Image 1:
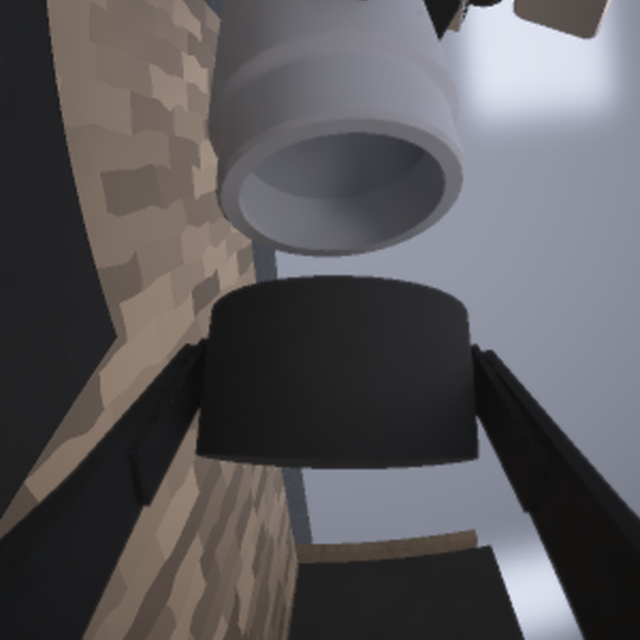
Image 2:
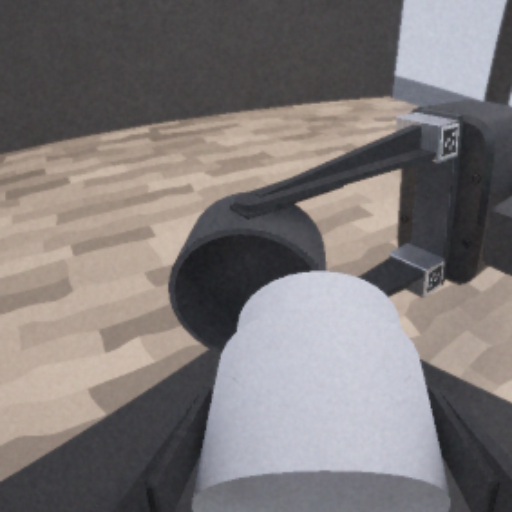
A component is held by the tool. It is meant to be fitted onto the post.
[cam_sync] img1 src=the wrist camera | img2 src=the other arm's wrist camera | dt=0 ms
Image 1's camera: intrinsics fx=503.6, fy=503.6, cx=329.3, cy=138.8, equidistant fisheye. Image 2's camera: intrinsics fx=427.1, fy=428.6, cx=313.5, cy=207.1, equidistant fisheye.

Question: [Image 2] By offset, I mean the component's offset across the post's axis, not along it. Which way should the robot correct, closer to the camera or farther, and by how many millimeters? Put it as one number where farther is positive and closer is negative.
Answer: -5 mm
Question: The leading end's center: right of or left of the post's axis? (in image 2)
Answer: Left
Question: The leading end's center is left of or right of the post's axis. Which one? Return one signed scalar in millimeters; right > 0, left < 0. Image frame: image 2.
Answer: -23
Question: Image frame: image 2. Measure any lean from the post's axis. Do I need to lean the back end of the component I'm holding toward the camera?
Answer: Yes.
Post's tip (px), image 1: (343, 201)
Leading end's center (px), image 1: (339, 325)
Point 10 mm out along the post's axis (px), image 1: (348, 248)
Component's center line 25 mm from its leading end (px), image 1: (337, 442)
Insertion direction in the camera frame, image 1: [-0.08, -0.76, 0.65]
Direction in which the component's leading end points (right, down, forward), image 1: [0.02, -0.78, 0.63]
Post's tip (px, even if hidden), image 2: (319, 333)
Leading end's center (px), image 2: (247, 301)
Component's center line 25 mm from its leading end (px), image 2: (254, 262)
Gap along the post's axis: 16 mm
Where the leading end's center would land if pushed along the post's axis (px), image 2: (240, 336)
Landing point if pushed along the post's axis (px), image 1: (333, 258)
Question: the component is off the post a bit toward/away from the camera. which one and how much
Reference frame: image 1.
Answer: away, 23 mm
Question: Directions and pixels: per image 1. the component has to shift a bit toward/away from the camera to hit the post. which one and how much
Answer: toward, 23 mm
